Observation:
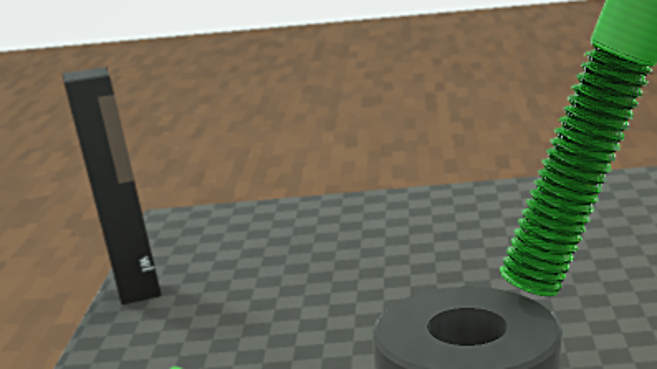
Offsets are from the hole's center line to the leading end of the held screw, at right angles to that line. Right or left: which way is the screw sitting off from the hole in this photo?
right
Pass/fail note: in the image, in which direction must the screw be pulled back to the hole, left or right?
Left
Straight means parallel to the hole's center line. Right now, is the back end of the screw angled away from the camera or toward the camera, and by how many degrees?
Away from the camera, 6 degrees
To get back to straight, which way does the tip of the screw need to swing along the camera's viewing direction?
Away from the camera
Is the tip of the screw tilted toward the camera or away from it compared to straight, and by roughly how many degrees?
Toward the camera, 6°
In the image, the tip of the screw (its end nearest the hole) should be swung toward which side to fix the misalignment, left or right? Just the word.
right
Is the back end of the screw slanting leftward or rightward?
It slants rightward.
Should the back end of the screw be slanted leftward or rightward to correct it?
It should be slanted leftward.
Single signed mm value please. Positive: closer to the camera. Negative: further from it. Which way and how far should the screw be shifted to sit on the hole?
6
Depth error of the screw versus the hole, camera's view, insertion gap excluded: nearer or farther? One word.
farther
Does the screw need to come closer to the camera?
Yes.
